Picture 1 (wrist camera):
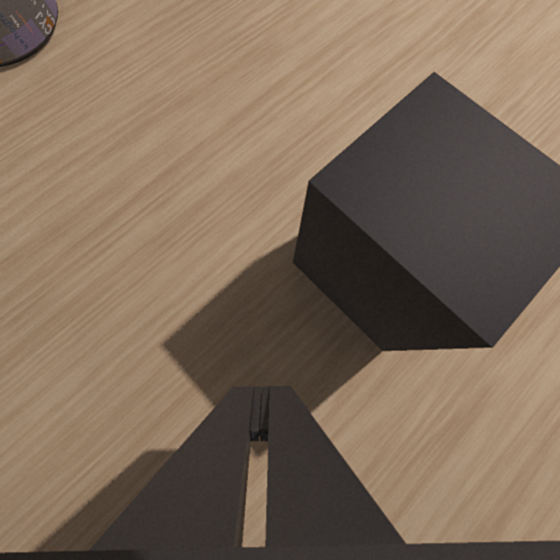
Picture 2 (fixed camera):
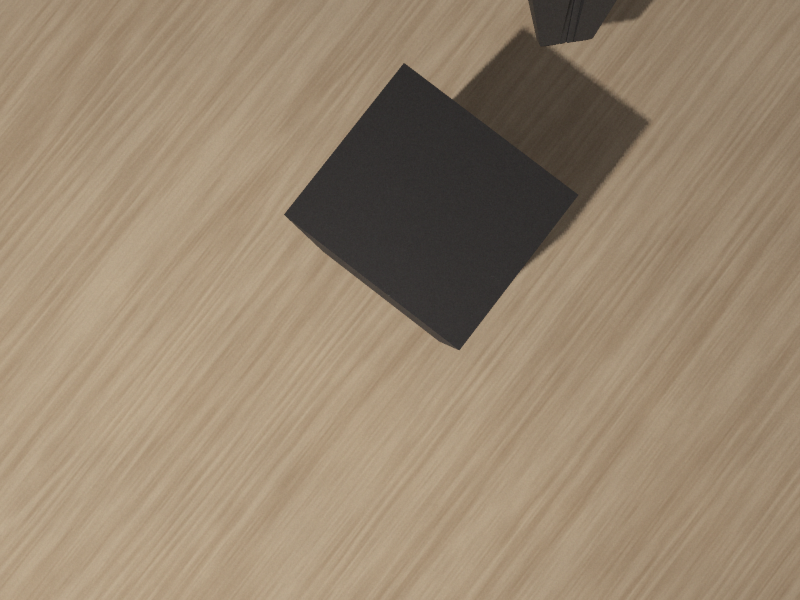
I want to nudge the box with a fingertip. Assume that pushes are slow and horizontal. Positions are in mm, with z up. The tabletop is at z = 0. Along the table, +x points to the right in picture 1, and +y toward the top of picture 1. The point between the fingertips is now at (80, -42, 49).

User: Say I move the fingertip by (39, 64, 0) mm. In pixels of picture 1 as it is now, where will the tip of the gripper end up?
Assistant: (372, 202)

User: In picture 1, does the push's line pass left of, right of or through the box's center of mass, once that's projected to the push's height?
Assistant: Left of it

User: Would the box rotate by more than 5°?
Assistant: Yes.

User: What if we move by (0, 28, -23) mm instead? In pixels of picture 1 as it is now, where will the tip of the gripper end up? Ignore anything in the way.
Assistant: (265, 310)

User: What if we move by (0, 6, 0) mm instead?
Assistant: (262, 370)

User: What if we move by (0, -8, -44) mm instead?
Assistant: (265, 398)

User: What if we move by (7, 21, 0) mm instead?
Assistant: (285, 320)

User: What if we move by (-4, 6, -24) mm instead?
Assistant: (255, 368)

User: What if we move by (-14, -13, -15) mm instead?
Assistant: (221, 426)
